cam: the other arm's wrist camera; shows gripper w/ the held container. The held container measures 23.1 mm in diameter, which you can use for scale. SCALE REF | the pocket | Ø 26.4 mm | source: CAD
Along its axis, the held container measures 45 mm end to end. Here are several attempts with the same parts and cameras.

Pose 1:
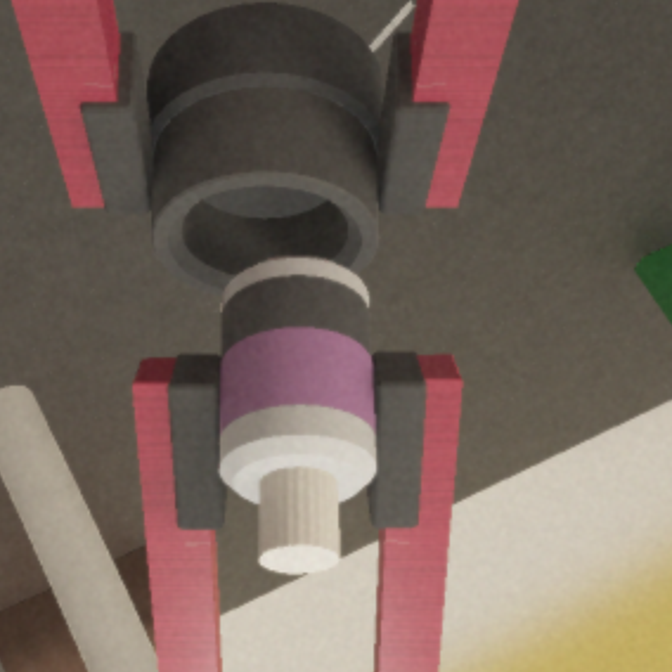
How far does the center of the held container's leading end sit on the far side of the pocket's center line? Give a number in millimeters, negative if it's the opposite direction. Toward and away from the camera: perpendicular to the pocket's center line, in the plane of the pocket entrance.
3
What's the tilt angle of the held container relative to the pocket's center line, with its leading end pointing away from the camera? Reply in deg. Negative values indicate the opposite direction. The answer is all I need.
4
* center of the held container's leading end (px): [295, 292]
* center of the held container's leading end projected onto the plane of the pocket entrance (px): [294, 255]

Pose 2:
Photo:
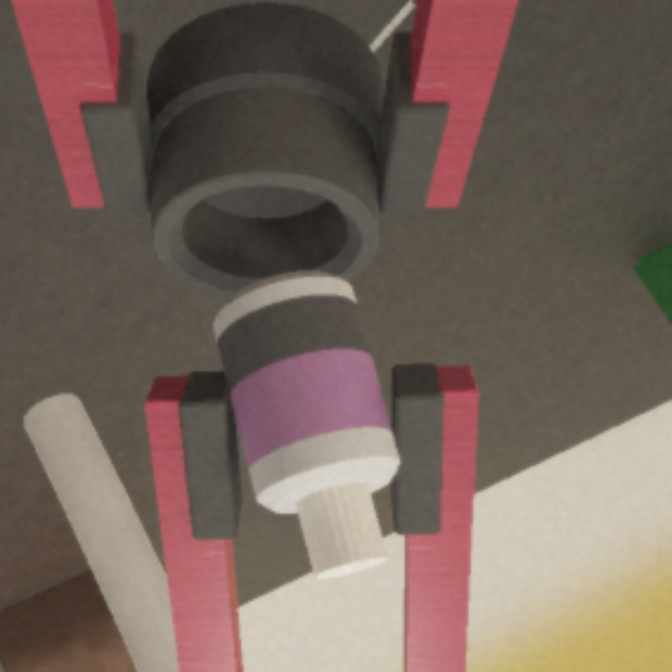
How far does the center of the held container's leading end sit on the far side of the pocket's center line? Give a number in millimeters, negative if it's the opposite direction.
6
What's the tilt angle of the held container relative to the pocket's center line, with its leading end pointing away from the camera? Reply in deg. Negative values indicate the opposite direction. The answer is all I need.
-7
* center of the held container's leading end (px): [280, 299]
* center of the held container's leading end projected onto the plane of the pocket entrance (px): [280, 265]

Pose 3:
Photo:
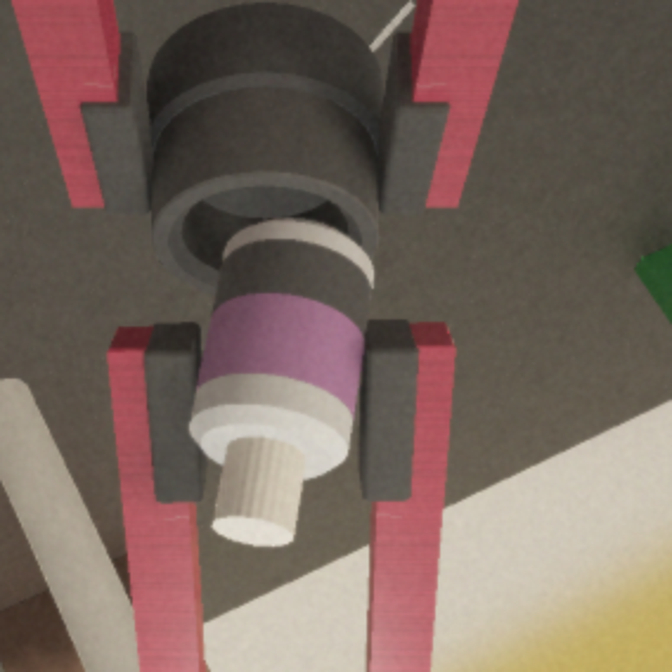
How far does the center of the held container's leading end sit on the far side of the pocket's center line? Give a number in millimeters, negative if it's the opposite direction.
-3
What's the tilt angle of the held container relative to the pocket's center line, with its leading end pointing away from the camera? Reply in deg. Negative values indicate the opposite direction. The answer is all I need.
2
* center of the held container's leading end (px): [300, 256]
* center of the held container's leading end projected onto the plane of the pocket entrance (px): [300, 233]

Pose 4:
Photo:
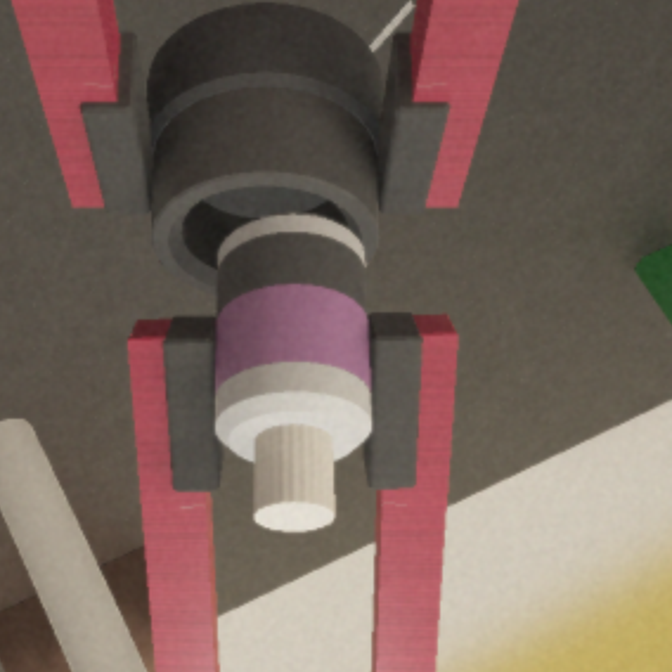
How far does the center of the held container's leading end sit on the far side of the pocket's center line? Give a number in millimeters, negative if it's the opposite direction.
1
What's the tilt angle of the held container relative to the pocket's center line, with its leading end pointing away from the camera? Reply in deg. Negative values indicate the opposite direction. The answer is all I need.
3
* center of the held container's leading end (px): [290, 250]
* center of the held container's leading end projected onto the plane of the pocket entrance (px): [290, 246]

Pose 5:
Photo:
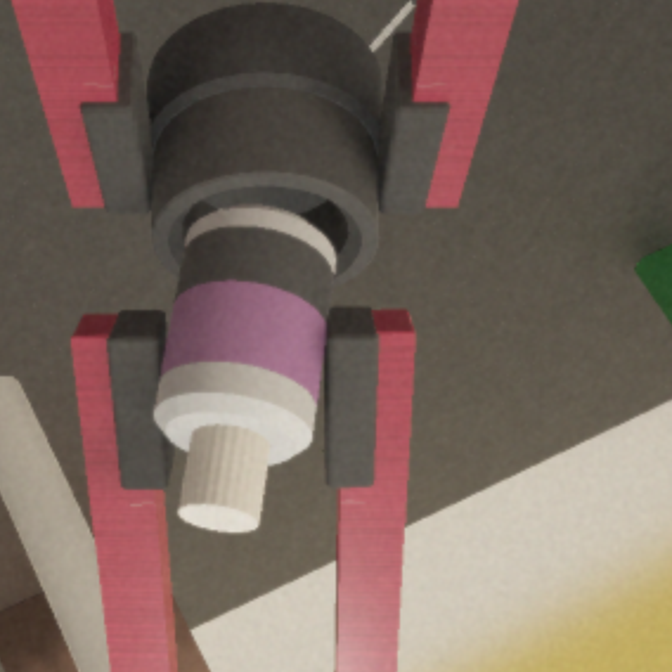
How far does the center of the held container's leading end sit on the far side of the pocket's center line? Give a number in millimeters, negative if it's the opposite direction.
-4
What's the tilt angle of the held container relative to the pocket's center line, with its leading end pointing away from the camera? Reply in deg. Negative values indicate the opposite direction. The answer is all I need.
0
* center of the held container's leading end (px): [262, 242]
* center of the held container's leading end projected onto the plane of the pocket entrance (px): [262, 232]

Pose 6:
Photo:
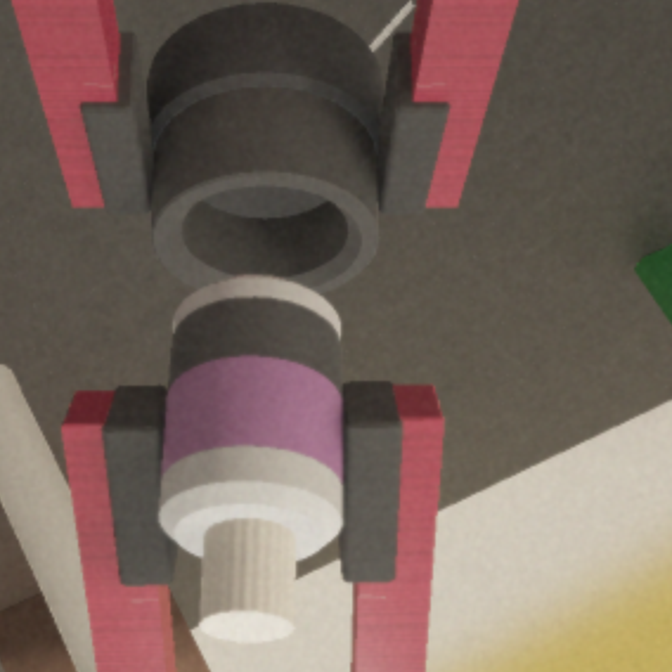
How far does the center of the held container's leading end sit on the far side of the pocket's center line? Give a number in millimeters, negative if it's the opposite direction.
-14
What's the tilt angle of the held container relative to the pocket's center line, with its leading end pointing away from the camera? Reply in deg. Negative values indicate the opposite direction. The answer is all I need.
7
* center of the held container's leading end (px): [257, 318]
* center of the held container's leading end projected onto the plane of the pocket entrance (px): [257, 189]

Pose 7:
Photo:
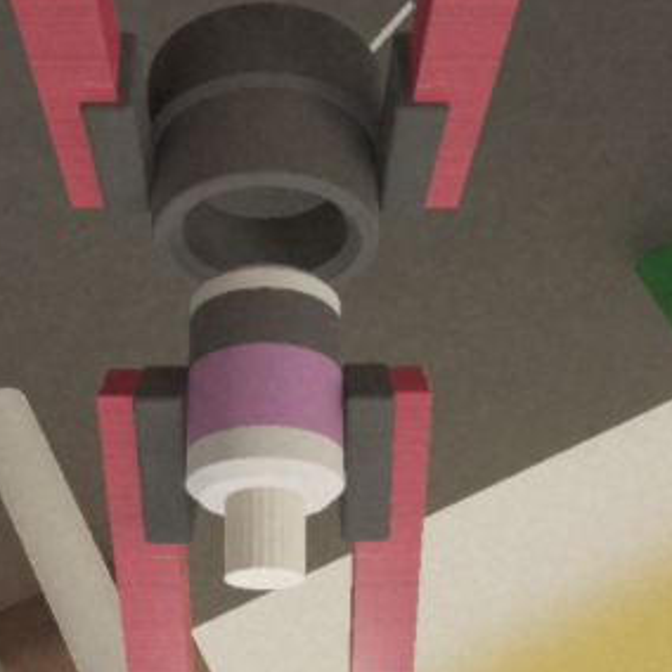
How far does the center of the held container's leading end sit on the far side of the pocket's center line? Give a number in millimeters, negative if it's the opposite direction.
0
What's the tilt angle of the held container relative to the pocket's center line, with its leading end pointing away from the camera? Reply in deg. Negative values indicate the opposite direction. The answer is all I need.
0
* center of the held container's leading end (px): [265, 297]
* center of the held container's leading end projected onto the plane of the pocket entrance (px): [265, 245]

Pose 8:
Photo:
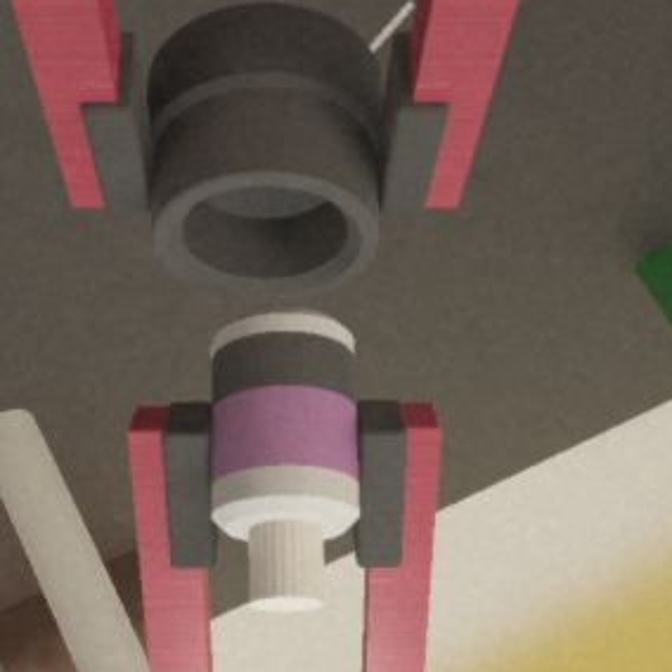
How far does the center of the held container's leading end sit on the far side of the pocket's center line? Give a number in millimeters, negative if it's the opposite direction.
10
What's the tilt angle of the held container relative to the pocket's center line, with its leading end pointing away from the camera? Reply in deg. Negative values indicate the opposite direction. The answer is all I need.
-3
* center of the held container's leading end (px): [282, 334]
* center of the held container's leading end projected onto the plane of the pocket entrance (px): [282, 280]
